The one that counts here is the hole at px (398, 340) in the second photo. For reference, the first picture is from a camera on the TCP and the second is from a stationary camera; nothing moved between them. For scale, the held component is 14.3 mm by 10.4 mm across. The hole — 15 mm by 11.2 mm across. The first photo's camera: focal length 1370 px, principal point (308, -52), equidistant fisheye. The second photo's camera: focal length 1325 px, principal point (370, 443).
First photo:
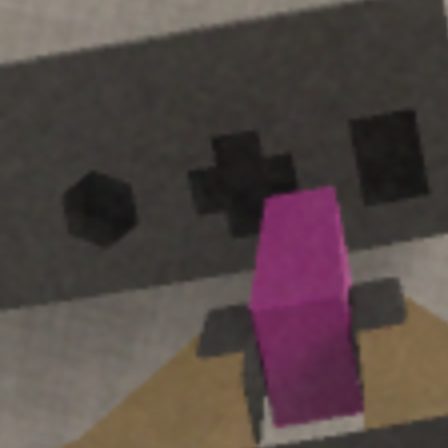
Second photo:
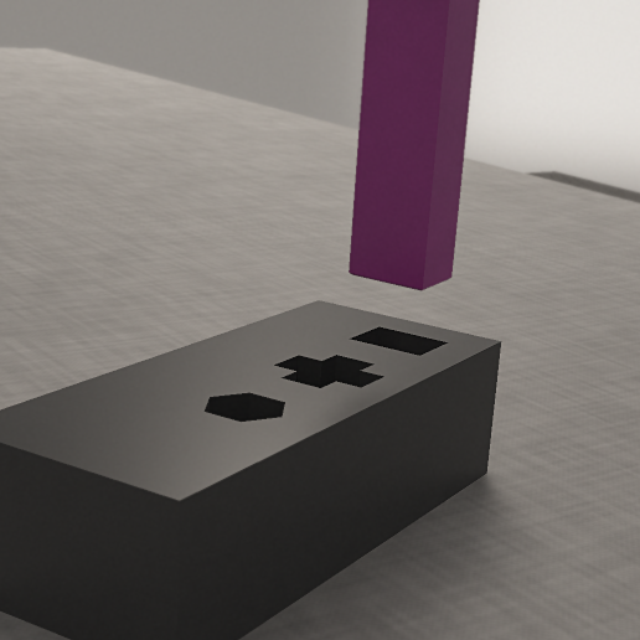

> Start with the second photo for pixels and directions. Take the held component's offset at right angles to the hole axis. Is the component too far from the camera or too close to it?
Too close to the camera, by 16.9 mm.

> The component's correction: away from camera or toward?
Away from the camera.

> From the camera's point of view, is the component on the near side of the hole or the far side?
The near side.

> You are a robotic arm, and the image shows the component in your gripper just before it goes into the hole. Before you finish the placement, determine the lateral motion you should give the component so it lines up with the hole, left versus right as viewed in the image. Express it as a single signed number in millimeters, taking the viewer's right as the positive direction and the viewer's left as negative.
+0.7 mm

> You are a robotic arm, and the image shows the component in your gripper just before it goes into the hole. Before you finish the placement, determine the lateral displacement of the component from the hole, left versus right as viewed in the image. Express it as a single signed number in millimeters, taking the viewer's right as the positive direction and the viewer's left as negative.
-0.7 mm

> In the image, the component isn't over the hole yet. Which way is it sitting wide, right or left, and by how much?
Left, 0.7 mm
